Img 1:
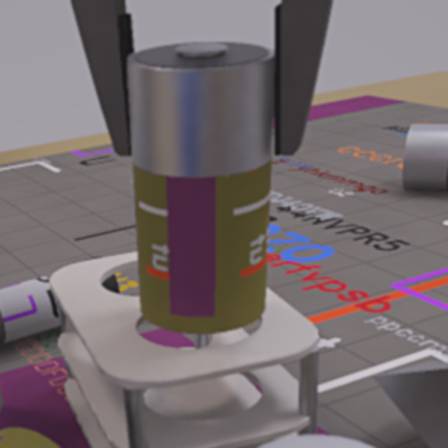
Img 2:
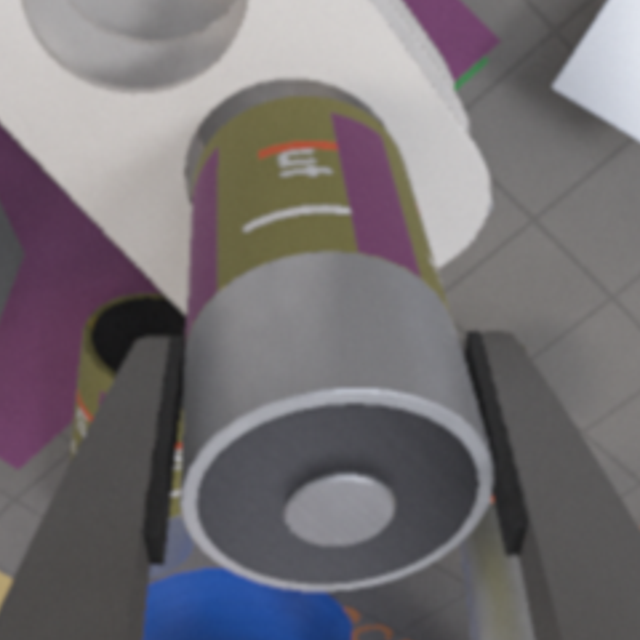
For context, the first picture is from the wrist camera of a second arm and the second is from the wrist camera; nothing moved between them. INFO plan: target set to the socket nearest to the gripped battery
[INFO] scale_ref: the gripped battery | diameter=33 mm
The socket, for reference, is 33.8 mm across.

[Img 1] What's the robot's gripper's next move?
Swing the gripped battery's back end 2° left and 3° away from the camera, pivoting on its tip. Move the gripped battery 1.2 mm left. Then slide it straight in.
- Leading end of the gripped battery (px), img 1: (202,306)
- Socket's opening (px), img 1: (198,321)
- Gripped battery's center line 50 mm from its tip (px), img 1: (201,106)
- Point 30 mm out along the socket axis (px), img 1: (193,208)
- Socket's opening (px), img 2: (291,177)
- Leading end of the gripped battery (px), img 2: (300,190)
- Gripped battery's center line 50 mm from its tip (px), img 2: (329,429)
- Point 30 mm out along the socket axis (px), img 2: (293,288)
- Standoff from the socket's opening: 4.3 mm
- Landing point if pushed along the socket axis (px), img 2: (300,177)
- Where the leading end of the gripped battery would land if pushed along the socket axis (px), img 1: (203,322)
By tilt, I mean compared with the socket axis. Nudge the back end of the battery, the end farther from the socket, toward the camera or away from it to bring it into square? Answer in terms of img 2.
Toward the camera
